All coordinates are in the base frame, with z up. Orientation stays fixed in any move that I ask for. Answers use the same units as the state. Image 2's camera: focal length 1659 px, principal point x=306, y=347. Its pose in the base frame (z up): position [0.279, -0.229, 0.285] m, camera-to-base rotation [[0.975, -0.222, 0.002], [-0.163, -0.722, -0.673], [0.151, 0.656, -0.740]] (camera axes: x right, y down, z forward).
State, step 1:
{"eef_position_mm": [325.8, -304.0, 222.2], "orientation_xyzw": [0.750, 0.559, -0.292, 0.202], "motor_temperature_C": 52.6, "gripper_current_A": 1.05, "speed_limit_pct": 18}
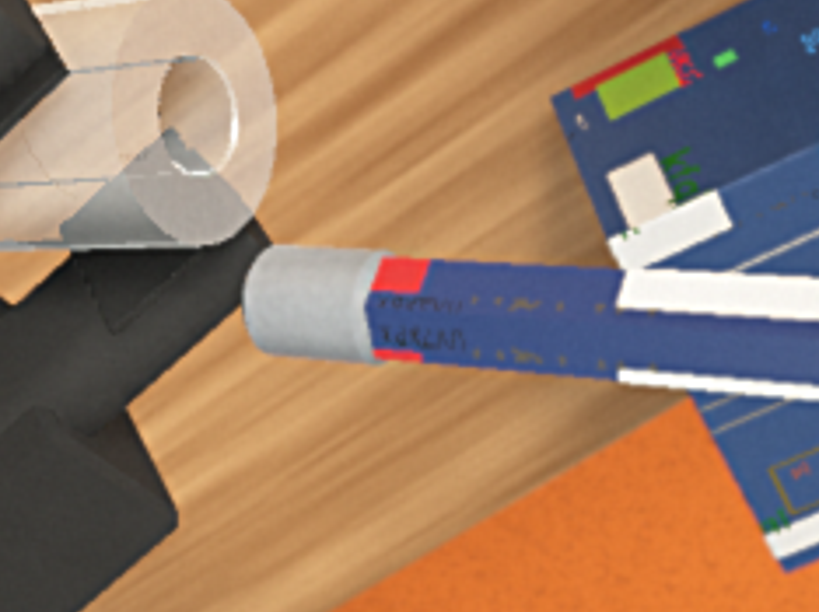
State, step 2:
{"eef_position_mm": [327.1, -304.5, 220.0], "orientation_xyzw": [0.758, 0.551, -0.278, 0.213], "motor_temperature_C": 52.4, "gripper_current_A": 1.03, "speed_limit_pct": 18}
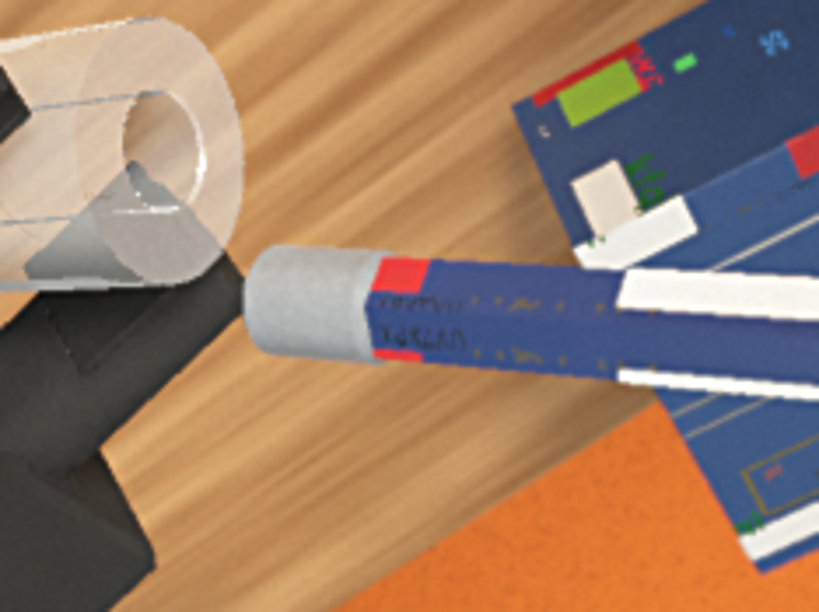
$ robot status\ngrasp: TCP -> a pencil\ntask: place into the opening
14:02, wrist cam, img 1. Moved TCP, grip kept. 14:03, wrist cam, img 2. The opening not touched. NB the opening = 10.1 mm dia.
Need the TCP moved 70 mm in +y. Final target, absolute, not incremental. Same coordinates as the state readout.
[327.1, -234.5, 220.0]

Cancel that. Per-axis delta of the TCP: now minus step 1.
[1.3, -0.5, -2.2]
